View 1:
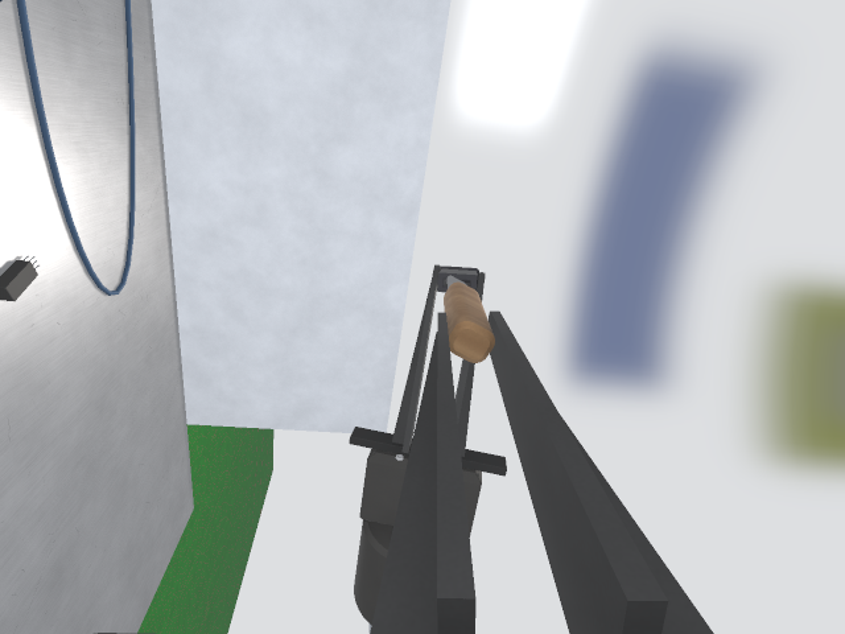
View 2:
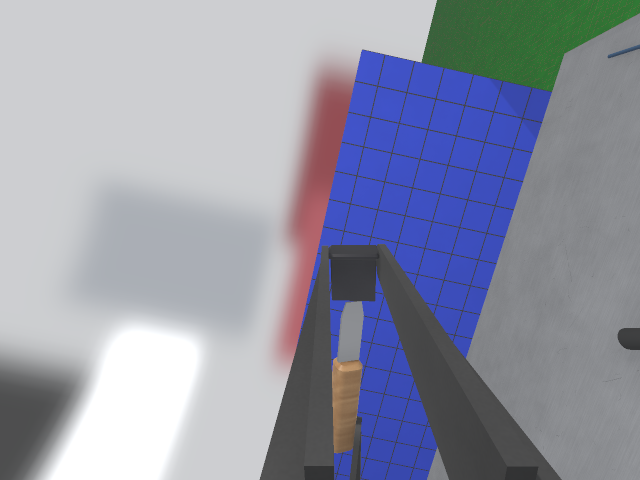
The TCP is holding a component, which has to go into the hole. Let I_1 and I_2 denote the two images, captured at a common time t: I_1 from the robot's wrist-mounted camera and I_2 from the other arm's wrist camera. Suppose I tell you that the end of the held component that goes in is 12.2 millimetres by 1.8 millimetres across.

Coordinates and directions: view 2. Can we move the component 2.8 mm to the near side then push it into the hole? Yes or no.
No. Swing the component's back end 6° right and 6° to the far side, pivoting on its tip. Twist it 25° counterclockwise, as seen from its back end. Then make that move, and slide it straight in.

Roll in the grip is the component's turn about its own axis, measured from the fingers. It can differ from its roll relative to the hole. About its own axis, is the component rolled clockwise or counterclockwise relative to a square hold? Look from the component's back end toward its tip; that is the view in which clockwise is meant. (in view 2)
Clockwise
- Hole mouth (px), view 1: (457, 283)
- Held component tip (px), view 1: (457, 279)
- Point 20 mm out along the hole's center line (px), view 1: (455, 288)
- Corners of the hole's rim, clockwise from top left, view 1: (444, 279), (470, 281), (469, 287), (443, 286)
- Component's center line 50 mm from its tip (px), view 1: (463, 307)
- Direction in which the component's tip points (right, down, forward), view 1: [0.04, -0.32, 0.94]
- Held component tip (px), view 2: (353, 301)
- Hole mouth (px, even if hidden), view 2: (353, 295)
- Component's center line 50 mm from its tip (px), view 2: (345, 384)
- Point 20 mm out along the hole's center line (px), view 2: (353, 329)
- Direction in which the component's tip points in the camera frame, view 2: [0.06, -0.96, -0.26]
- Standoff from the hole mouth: 5.3 mm
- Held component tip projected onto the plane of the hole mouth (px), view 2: (353, 292)
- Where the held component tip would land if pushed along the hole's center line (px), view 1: (457, 278)
